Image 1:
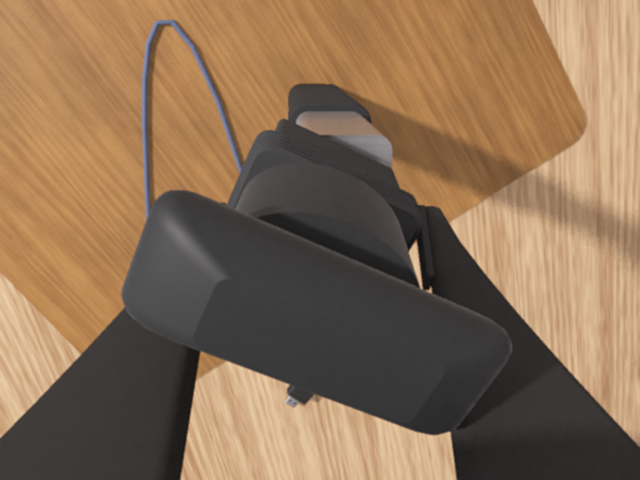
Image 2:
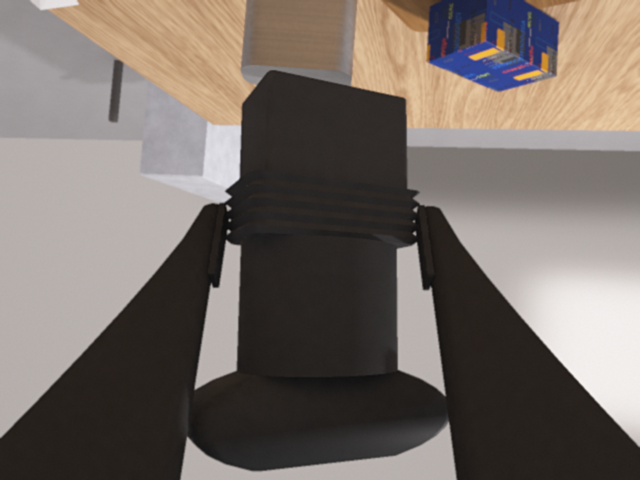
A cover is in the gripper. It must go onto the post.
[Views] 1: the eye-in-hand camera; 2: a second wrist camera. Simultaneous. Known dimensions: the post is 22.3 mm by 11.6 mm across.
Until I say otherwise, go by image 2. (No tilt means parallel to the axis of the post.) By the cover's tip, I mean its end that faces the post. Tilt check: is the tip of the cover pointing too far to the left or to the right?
left

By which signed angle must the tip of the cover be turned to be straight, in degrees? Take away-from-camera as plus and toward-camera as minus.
-5°

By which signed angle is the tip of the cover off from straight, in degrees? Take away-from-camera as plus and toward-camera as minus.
+5°

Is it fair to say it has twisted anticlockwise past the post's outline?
No

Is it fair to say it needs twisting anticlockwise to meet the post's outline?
Yes

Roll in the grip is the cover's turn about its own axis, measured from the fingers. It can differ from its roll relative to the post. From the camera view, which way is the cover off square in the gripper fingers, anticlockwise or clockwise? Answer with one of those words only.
clockwise

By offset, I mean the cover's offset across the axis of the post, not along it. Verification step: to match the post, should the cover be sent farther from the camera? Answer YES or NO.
YES

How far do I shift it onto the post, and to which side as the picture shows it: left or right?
5.6 mm to the left

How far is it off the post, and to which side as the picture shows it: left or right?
5.6 mm to the right

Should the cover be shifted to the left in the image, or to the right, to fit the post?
It should be shifted to the left.
